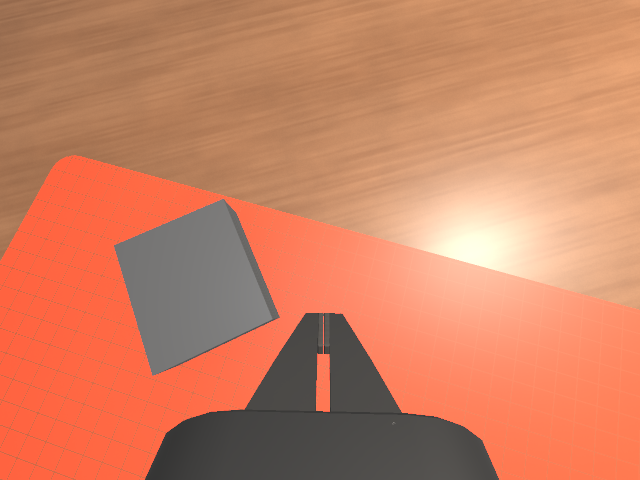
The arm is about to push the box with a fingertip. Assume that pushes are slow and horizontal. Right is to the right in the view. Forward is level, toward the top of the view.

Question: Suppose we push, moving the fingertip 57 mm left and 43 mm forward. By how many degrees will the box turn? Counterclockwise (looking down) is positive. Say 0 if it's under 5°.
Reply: 26

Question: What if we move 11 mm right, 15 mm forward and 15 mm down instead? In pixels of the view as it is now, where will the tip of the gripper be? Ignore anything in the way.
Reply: (344, 287)
